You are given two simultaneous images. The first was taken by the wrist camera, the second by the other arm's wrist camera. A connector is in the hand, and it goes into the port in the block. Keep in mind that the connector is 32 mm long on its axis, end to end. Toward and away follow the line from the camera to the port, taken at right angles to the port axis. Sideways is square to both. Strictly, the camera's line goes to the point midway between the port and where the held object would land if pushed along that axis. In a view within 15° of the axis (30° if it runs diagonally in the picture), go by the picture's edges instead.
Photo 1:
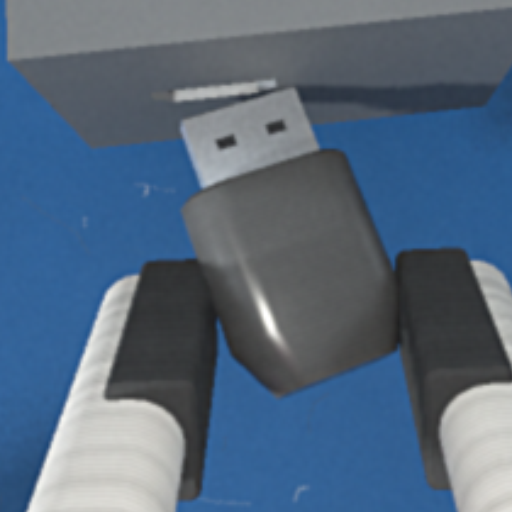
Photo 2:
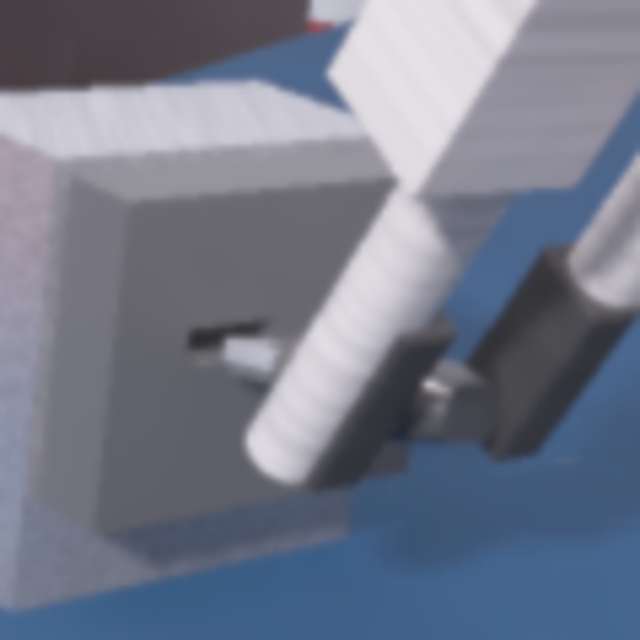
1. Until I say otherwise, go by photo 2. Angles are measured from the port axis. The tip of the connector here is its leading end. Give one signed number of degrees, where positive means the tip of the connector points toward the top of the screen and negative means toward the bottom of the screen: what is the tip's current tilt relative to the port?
-10
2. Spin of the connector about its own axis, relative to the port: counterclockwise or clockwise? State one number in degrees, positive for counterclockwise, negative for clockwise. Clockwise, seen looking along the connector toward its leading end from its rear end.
-13
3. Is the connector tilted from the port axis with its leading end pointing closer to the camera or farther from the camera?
Closer
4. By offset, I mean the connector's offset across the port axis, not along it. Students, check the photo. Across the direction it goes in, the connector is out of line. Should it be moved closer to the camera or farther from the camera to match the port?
Closer
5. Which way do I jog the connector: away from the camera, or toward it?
toward
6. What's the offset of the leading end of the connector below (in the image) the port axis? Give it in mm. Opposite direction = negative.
0.2
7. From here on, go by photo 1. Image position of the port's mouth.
(214, 91)
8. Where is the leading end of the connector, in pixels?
(236, 108)
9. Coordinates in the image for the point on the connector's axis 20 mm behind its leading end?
(297, 268)
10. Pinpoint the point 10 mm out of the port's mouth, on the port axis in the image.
(221, 175)
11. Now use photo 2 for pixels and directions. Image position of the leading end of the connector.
(252, 356)
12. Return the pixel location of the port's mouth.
(230, 342)
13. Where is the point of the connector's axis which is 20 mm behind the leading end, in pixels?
(384, 391)
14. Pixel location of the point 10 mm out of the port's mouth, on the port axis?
(280, 368)
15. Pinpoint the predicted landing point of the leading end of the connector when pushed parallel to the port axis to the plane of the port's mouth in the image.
(243, 351)
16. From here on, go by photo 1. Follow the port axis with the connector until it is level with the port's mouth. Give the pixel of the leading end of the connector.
(234, 92)
